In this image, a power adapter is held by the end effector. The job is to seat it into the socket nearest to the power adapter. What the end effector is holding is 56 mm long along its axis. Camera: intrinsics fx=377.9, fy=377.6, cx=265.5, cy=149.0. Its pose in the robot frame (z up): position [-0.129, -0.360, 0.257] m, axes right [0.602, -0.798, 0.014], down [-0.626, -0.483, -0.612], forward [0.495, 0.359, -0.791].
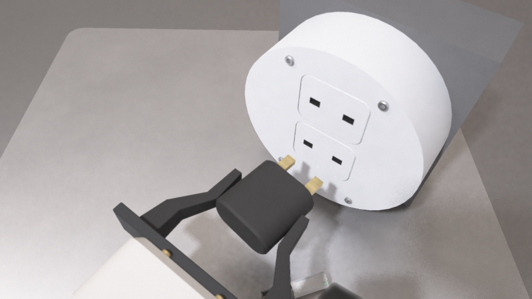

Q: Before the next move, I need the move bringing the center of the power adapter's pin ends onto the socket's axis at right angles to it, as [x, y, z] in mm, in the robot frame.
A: [0.0, 0.1, -4.0]
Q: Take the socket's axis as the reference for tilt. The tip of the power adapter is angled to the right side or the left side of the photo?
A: It is angled to the right side.
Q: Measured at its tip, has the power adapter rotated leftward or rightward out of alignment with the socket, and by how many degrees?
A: Rightward, 7°
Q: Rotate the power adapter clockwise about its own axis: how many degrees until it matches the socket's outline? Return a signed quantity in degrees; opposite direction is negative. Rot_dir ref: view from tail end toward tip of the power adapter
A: -3
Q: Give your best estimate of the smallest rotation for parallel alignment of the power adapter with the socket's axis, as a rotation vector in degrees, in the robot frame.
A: [0, -2, 7]
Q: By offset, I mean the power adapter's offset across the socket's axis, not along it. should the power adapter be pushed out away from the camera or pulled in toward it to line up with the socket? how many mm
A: pushed out away from the camera, 3.8 mm
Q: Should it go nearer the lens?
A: No
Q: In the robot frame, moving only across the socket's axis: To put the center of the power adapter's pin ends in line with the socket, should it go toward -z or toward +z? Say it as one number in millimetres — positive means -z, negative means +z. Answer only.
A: 4.0
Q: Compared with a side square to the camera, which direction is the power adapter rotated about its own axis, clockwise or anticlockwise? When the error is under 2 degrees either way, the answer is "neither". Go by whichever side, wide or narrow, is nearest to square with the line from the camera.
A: Anticlockwise
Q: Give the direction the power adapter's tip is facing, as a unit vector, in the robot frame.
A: [0.99, -0.12, -0.04]
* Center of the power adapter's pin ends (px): (305, 169)
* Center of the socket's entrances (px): (322, 152)
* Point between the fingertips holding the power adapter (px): (270, 197)
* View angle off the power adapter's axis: 59 degrees
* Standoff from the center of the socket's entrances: 20.7 mm
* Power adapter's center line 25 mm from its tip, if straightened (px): (281, 197)
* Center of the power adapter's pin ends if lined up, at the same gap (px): (304, 173)
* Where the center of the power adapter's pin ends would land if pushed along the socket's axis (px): (323, 148)
